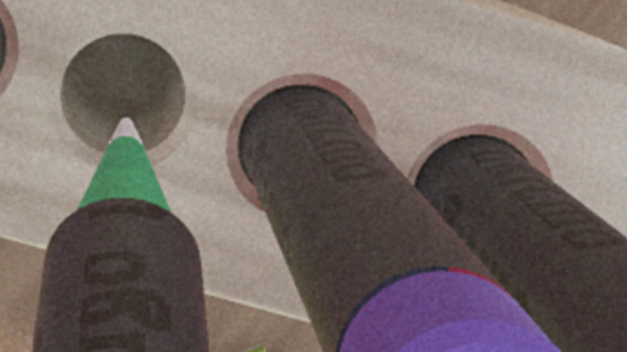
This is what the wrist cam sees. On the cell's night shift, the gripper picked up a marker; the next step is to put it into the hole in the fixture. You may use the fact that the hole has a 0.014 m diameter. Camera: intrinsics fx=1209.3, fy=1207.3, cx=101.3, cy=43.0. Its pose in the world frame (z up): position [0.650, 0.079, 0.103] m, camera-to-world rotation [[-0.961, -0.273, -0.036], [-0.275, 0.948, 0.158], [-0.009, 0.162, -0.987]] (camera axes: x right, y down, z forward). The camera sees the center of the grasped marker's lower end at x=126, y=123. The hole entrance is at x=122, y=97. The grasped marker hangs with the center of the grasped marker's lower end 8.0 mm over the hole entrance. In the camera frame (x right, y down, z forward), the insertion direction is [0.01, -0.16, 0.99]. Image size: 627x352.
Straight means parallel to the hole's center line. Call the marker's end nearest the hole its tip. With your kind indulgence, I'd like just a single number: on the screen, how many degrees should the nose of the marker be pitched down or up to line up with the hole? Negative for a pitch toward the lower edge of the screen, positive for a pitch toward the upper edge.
-12°
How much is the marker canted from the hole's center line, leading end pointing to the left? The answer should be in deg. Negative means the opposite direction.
-1
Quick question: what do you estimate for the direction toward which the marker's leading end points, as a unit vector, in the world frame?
[0.04, -0.20, -0.98]
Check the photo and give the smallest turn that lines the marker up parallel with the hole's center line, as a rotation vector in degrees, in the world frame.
[12, 2, 0]
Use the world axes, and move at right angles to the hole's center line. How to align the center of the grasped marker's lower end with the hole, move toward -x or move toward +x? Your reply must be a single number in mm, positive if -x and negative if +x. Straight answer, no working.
-0.6
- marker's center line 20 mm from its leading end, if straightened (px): x=128, y=175
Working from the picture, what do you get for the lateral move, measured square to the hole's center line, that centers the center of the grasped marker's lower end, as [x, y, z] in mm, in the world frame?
[0.6, -0.9, 0.0]
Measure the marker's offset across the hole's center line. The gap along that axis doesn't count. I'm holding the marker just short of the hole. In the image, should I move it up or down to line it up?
up
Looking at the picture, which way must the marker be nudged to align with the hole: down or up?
Up
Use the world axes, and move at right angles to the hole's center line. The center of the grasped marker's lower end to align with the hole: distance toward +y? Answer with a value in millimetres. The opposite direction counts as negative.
-0.9
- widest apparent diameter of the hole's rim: 127 px
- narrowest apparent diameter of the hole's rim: 123 px
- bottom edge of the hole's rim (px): x=122, y=159
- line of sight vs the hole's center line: 12°
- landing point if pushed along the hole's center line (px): x=125, y=107
